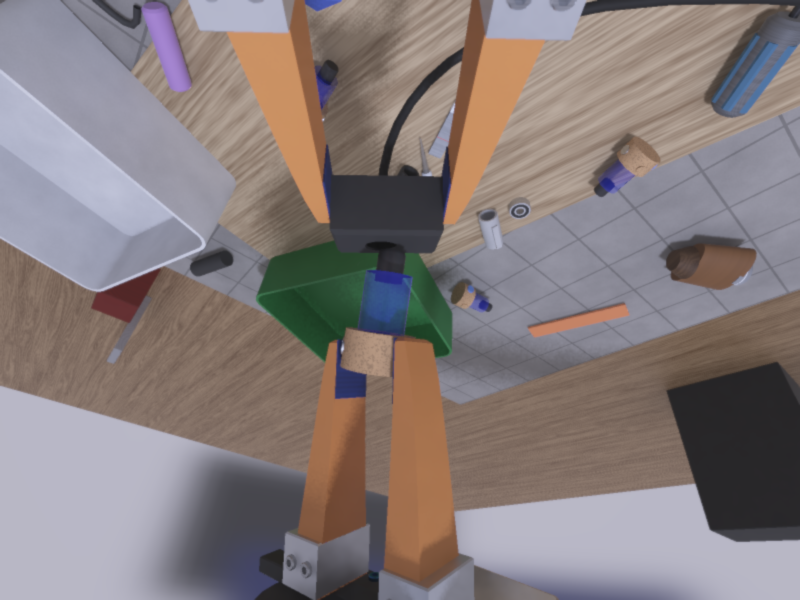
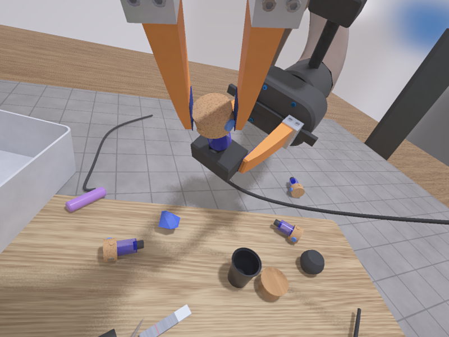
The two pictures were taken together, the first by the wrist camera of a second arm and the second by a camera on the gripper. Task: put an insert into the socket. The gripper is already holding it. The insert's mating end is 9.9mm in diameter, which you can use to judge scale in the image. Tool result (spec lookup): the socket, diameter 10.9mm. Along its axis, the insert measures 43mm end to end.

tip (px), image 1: (392, 251)
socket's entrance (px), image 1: (381, 246)
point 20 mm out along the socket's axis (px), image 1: (380, 300)
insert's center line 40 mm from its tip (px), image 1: (376, 362)
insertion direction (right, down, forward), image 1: [0.00, -0.99, 0.15]
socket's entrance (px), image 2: (216, 146)
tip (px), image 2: (221, 146)
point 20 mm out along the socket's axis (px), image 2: (216, 131)
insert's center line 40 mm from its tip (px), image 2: (212, 111)
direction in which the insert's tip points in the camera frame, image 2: [0.13, 0.44, 0.89]
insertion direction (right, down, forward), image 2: [-0.06, 0.45, 0.89]
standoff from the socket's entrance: 2 mm
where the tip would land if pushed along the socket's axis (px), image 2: (221, 148)
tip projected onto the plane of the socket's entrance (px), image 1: (392, 245)
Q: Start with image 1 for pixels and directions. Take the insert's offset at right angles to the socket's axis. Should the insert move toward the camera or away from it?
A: away
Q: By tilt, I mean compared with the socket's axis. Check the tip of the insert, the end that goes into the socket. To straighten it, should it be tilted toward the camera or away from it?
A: Away from it
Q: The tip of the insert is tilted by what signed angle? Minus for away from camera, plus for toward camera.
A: +7°
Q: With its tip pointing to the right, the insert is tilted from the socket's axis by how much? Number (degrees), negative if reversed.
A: 8
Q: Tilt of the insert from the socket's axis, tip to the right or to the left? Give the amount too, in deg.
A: right, 8°
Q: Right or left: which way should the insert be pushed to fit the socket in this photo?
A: It should be pushed to the left.
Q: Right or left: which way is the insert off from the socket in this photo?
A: It's off to the right.
